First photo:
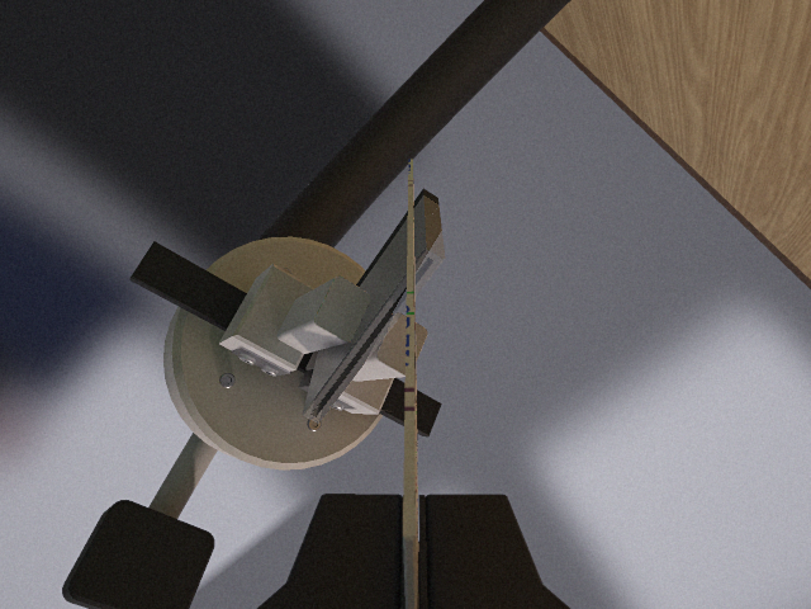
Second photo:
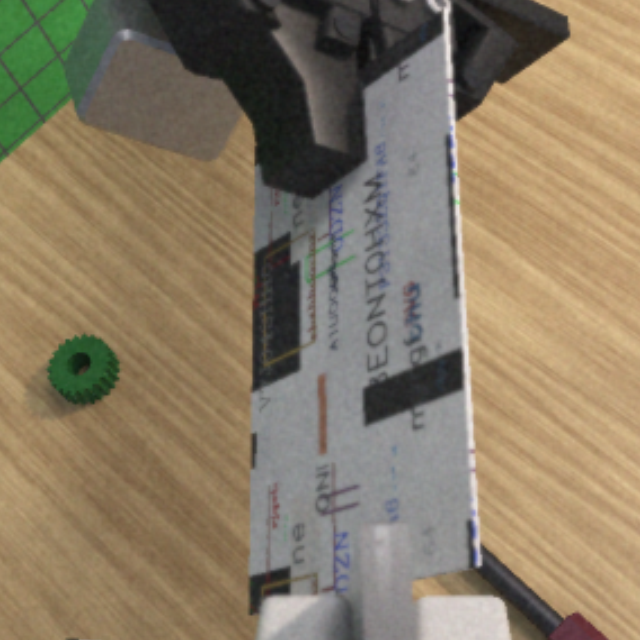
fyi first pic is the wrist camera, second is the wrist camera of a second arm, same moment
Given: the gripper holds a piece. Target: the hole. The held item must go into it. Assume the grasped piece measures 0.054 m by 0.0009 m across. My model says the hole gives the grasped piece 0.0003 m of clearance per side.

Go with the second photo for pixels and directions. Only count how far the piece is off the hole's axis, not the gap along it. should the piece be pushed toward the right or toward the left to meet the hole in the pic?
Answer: toward the right
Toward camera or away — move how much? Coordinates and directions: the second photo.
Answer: 21.8 mm toward the camera.
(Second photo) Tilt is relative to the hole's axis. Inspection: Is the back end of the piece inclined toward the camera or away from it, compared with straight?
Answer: The back end is inclined 2° toward the camera.
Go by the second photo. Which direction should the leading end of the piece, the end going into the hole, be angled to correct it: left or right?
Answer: right
